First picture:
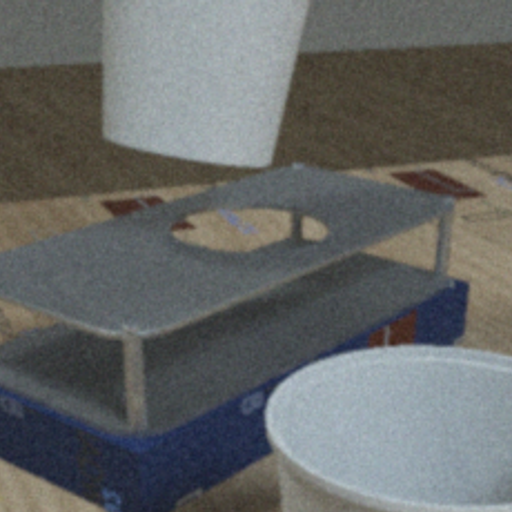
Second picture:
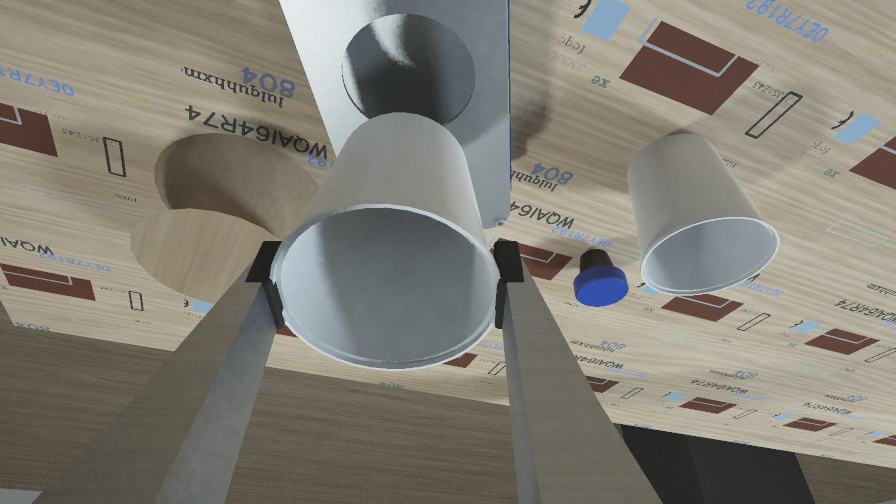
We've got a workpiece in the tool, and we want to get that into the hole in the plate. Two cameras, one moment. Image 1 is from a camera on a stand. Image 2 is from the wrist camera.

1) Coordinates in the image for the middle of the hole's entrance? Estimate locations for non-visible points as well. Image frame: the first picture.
(249, 226)
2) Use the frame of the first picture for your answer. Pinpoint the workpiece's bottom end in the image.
(187, 149)
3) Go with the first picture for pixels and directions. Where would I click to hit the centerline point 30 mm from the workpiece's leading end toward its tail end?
(200, 39)
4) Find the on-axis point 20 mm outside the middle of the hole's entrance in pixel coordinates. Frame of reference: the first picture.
(249, 162)
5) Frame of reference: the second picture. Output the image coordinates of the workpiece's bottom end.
(403, 172)
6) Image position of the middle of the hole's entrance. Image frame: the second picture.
(409, 79)
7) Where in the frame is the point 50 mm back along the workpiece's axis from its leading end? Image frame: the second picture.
(393, 255)
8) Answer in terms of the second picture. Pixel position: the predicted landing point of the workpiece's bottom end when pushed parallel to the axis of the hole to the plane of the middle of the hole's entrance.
(407, 128)
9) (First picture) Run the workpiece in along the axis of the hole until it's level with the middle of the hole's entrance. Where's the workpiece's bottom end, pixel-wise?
(191, 240)
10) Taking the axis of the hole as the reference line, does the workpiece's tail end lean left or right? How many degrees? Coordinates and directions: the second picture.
Left, 1 degree
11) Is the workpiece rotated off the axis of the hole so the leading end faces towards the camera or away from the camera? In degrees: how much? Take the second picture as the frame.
Away, 12 degrees
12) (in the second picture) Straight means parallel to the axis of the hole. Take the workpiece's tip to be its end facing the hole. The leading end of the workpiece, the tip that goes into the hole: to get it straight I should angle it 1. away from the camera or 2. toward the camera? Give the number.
2
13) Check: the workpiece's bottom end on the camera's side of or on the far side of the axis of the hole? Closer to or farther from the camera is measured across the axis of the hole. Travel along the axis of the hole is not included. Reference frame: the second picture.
Far side
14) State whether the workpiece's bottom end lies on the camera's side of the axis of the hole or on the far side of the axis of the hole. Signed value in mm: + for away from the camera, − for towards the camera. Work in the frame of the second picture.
23.1
